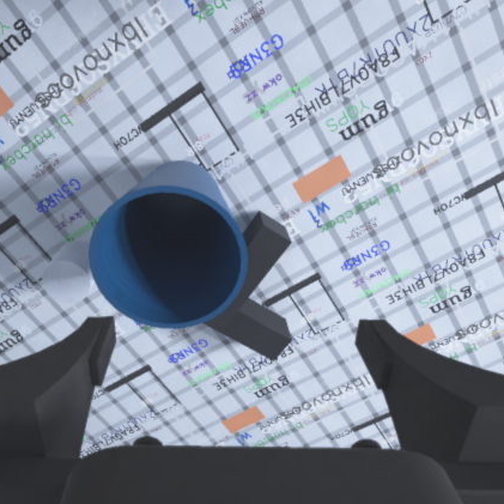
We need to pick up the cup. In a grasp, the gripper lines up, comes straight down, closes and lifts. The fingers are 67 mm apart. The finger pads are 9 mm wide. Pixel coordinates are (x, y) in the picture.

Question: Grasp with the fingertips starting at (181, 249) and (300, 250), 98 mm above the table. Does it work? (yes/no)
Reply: yes
